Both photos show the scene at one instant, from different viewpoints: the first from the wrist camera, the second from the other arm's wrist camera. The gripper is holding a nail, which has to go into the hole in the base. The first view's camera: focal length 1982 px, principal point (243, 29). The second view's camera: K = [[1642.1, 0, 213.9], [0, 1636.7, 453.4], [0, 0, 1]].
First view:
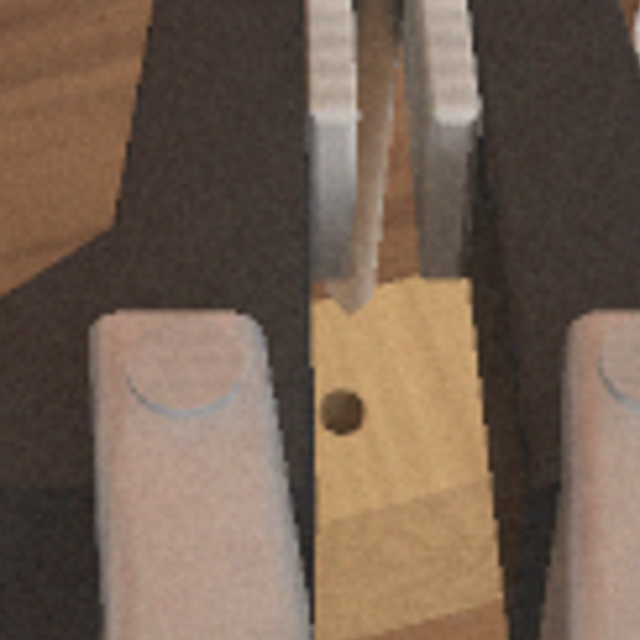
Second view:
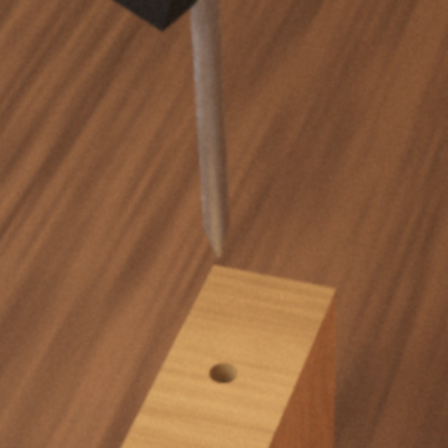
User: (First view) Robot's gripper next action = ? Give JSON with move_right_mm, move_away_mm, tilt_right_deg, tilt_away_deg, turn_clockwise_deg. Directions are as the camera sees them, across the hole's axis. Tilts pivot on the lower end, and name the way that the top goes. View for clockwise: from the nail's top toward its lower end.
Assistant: {"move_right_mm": 0.1, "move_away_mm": -0.2, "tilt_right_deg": 0, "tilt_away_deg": 0, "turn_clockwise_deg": 0}
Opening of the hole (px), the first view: (342, 412)
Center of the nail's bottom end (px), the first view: (349, 313)
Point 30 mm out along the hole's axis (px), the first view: (354, 270)
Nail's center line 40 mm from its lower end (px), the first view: (370, 50)
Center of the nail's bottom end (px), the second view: (218, 256)
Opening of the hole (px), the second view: (223, 373)
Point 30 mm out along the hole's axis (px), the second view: (214, 204)
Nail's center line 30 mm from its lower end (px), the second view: (207, 59)
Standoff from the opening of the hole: 21.4 mm
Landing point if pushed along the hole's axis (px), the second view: (225, 373)
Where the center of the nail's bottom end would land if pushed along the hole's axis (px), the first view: (341, 409)
